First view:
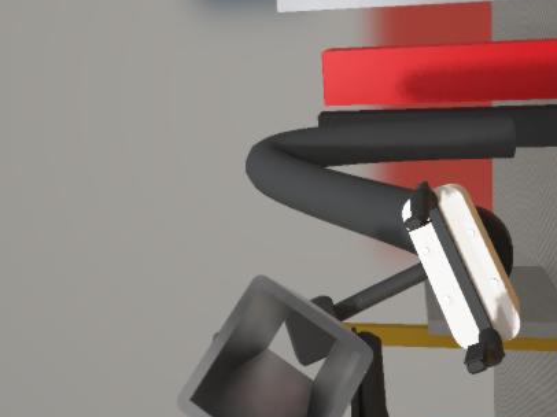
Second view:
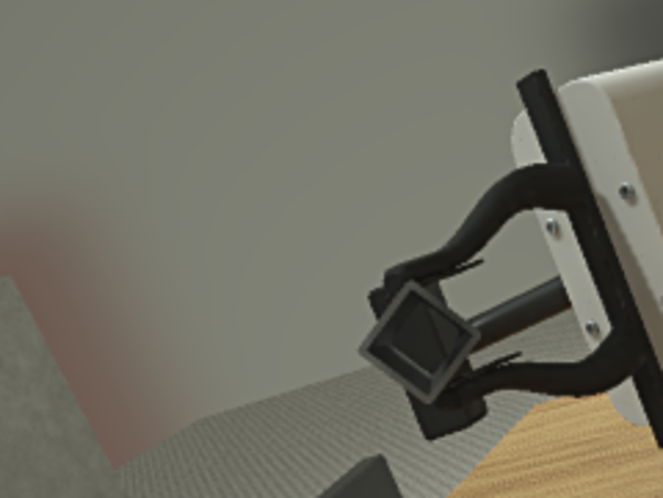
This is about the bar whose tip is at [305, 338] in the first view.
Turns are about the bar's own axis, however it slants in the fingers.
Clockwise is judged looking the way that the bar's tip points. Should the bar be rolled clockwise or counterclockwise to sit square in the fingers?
counterclockwise
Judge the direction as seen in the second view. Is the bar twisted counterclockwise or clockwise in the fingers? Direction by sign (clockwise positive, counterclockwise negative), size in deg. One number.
-31
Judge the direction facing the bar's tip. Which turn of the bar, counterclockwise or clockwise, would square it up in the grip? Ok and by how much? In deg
31° clockwise
